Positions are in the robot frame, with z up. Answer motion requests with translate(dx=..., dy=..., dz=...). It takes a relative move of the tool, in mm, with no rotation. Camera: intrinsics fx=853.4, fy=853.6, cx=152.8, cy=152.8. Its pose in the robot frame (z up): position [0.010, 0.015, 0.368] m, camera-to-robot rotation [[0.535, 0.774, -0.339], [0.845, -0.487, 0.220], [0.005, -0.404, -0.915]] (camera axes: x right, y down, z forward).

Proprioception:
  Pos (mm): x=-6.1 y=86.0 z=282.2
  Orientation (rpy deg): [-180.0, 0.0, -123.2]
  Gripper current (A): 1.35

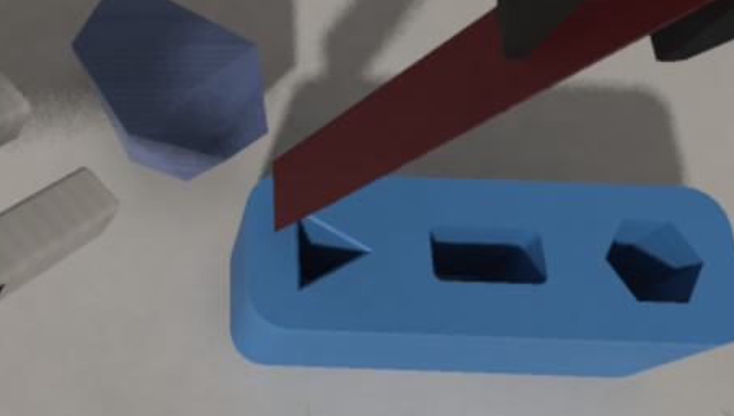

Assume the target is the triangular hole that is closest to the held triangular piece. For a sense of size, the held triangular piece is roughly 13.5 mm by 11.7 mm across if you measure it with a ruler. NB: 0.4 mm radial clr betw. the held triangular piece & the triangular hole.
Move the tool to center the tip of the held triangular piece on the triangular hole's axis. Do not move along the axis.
translate(dx=8.9, dy=2.6, dz=0.0)

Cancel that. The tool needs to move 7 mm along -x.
translate(dx=-7.0, dy=0.0, dz=0.0)

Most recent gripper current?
1.35 A
